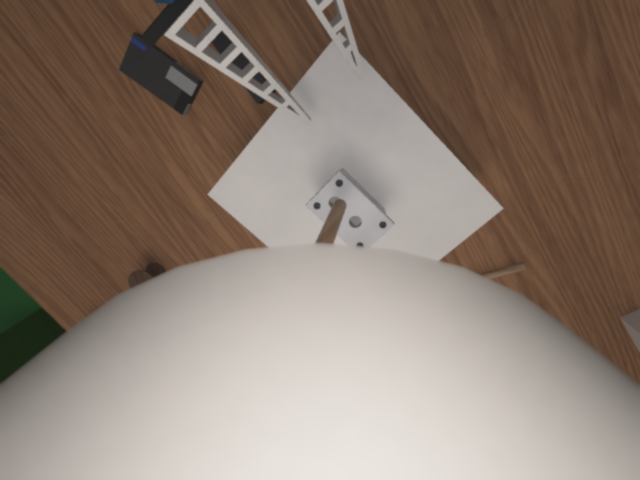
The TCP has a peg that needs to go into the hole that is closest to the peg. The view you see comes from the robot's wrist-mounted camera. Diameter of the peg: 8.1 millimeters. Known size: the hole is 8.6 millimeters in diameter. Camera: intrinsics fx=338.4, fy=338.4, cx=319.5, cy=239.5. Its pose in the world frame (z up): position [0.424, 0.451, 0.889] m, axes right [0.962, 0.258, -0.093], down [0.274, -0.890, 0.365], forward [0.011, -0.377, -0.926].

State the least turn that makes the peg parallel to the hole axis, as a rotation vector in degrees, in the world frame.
[-5, 4, 0]

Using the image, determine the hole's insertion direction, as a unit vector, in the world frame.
[0.00, 0.00, -1.00]

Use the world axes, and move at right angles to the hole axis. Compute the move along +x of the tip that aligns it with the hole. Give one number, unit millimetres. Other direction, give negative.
-3.1

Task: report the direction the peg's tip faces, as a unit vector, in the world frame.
[0.07, 0.08, -0.99]

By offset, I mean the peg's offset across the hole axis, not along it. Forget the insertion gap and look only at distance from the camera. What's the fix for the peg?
Move it away from the camera.

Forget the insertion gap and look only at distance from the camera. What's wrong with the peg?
Too close to the camera.

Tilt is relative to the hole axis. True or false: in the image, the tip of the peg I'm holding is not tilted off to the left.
True

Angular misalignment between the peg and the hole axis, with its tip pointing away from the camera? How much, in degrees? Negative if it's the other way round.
-4
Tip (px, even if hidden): [340, 204]
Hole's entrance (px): [335, 202]
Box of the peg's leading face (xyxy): [335, 199, 345, 209]
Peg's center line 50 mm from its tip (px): [326, 238]
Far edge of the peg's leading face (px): [339, 209]
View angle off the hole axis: 15 degrees
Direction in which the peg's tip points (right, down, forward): [0.19, -0.42, 0.89]
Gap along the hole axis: 12.2 mm
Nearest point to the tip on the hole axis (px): [334, 208]
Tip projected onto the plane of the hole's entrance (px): [340, 199]
